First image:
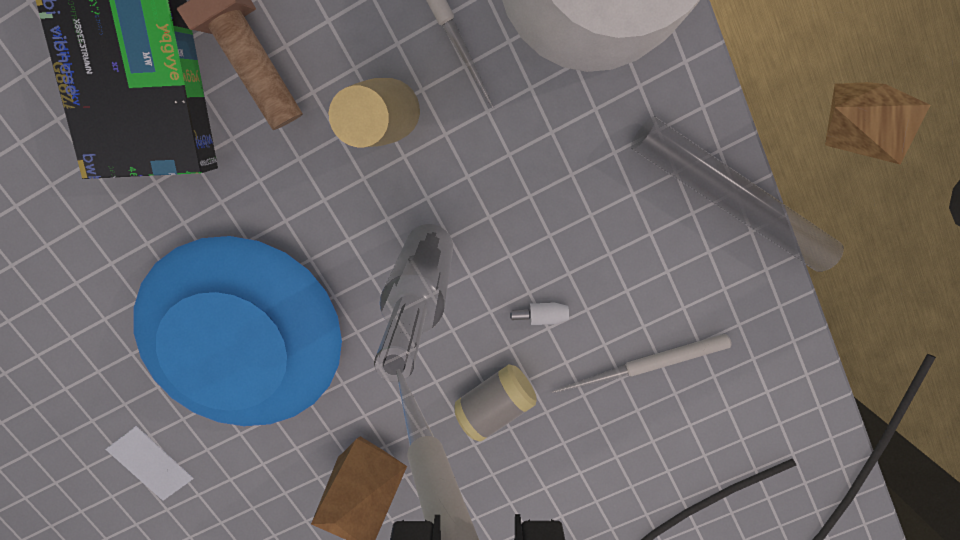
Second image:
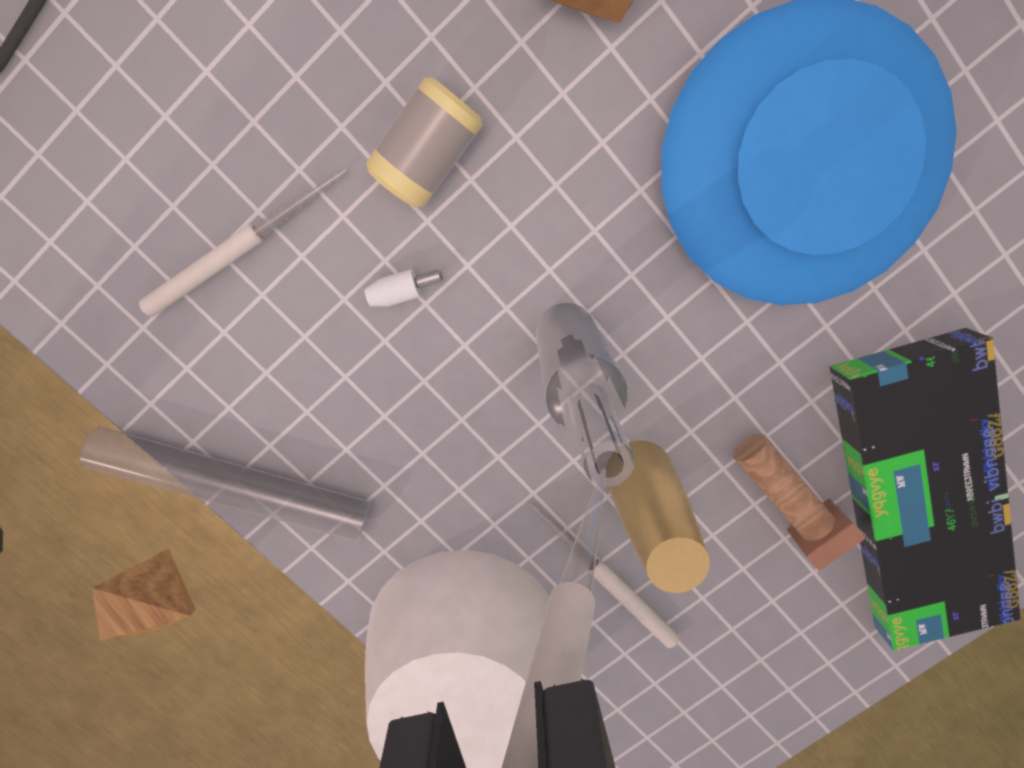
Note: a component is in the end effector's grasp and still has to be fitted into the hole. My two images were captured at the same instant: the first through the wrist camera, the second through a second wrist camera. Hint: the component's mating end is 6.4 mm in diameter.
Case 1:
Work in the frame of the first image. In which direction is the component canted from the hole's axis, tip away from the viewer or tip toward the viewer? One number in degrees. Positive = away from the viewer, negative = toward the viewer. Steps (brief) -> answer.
Tip at [398, 370]
50 mm back along its center line: [428, 463]
If it were straight, that would be at [368, 479]
The difference has a component of 25.1 px toward the viewer
At about 3.87 px/mm, that's 25.1 / 3.87 = 6.5 mm
Its back end leans asin(6.5 / 50) = 7° that way, so its tip points away from the viewer
Answer: 7
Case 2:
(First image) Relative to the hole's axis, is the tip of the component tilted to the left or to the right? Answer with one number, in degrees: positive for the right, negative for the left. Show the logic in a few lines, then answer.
Tip at [398, 370]
50 mm back along its center line: [428, 463]
If it were straight, that would be at [368, 479]
The difference has a component of 53.9 px to the right
At about 4.57 px/mm, that's 53.9 / 4.57 = 11.8 mm
Its back end leans asin(11.8 / 50) = 14° that way, so its tip points to the left
Answer: -14
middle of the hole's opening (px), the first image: [393, 364]
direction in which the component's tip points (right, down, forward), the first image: [-0.27, -0.24, 0.93]
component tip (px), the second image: [603, 470]
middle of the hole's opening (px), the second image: [609, 464]
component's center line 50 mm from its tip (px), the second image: [568, 617]
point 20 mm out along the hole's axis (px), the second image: [622, 502]
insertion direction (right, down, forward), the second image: [-0.01, -0.30, 0.95]
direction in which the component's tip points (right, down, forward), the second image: [0.24, -0.40, 0.88]
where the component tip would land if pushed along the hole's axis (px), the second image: [601, 465]
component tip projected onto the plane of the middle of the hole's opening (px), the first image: [399, 365]
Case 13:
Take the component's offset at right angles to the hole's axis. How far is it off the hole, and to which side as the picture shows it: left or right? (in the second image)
1.8 mm to the left
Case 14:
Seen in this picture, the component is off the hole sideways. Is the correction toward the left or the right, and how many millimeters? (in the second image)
Toward the right, 1.8 mm
